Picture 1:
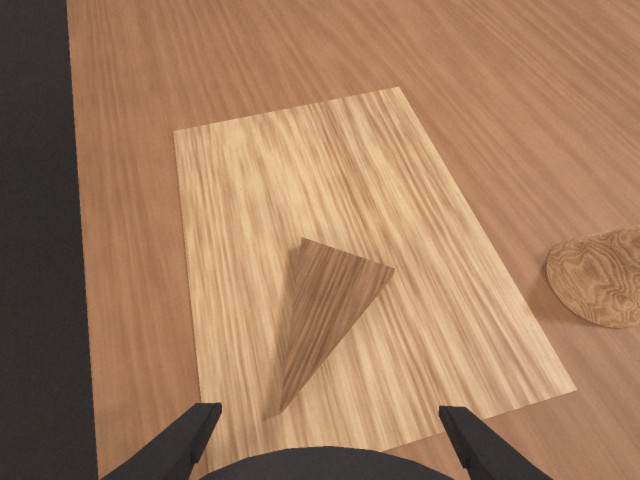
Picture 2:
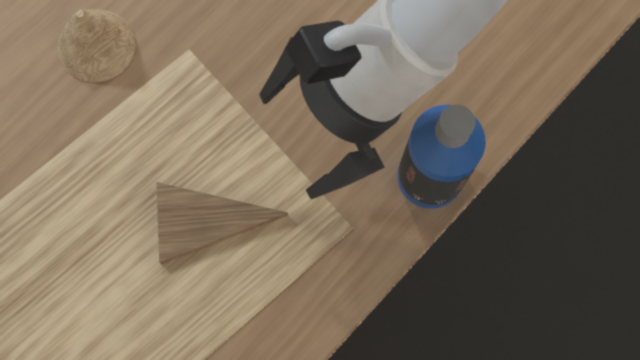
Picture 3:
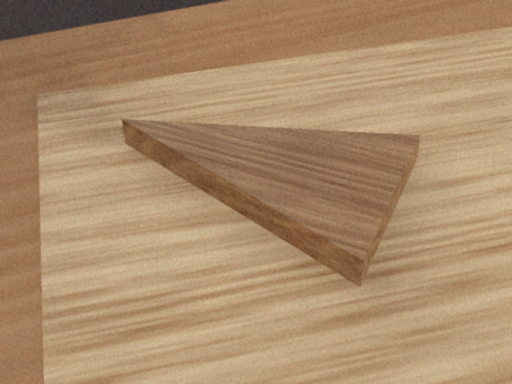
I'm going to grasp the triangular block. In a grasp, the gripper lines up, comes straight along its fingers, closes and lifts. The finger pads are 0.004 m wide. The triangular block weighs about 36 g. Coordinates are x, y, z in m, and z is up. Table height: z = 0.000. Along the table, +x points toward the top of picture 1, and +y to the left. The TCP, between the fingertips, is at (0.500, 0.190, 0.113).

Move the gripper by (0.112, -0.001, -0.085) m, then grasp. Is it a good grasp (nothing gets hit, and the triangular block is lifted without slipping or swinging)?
No

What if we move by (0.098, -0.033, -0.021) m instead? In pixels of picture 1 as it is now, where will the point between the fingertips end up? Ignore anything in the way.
(387, 223)
